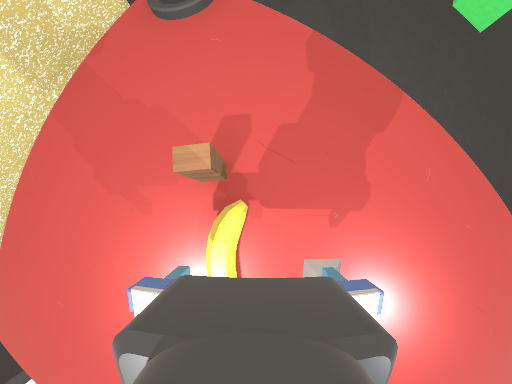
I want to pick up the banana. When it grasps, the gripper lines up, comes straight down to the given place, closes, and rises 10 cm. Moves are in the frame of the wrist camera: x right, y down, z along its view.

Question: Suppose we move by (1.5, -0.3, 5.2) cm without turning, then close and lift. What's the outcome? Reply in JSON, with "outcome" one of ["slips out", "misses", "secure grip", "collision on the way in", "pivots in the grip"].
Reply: {"outcome": "collision on the way in"}
